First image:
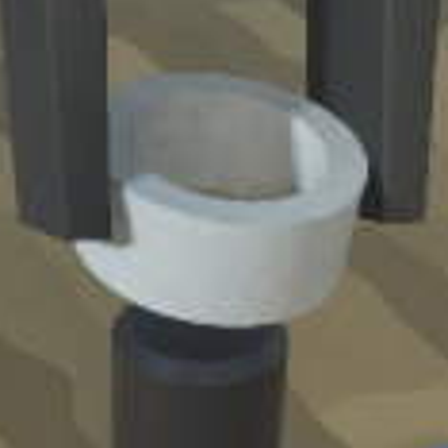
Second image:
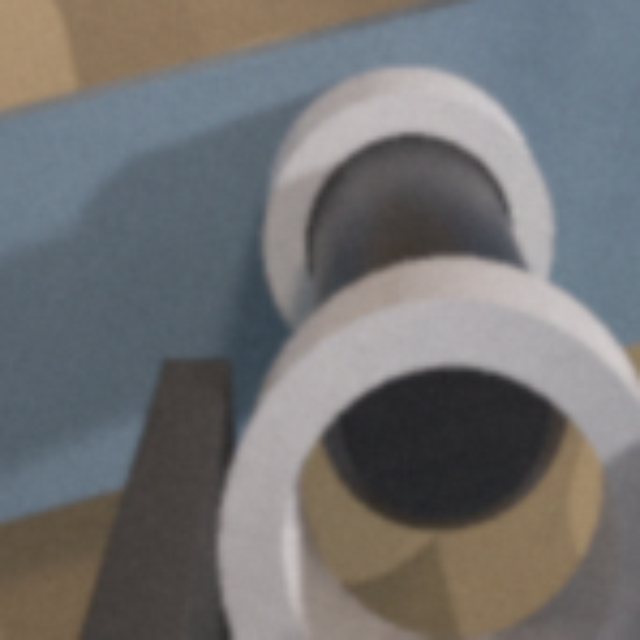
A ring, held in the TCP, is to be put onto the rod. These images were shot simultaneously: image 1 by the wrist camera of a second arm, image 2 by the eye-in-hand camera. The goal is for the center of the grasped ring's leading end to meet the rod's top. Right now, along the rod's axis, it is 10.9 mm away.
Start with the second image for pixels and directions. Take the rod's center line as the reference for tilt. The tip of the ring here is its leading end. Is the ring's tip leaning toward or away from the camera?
It's leaning away from the camera.
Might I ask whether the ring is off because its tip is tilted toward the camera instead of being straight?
No
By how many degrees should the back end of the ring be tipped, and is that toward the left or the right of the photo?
4°, toward the right.
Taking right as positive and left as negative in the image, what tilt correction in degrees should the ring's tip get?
-4°
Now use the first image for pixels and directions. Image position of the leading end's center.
(206, 242)
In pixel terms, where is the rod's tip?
(200, 319)
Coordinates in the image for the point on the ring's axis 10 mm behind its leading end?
(220, 173)
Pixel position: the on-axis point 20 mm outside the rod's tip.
(207, 179)
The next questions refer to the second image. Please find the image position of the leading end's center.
(451, 474)
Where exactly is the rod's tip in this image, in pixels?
(446, 409)
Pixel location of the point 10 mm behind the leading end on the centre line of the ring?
(451, 520)
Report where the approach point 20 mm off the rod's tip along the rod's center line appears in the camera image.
(469, 520)
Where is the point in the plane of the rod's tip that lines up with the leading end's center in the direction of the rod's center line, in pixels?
(440, 417)
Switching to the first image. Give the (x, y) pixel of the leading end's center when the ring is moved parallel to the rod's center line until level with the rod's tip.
(203, 316)
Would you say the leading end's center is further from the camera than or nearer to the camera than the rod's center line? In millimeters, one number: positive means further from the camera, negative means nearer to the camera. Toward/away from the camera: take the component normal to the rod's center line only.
0.8
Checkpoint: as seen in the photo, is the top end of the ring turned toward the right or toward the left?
right
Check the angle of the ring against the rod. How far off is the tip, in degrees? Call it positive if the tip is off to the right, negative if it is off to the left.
-7°
